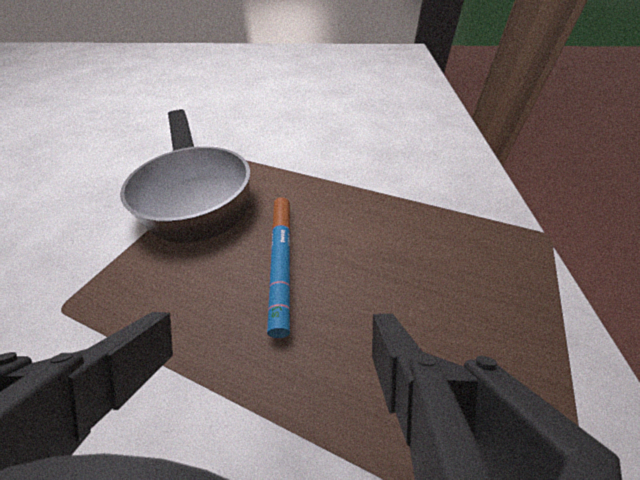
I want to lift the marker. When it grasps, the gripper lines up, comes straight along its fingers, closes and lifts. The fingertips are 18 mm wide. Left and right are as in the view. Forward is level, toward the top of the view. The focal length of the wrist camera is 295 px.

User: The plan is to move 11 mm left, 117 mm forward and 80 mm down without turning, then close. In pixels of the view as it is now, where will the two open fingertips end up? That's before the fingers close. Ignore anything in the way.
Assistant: (240, 246) and (331, 246)

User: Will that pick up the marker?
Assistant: Yes
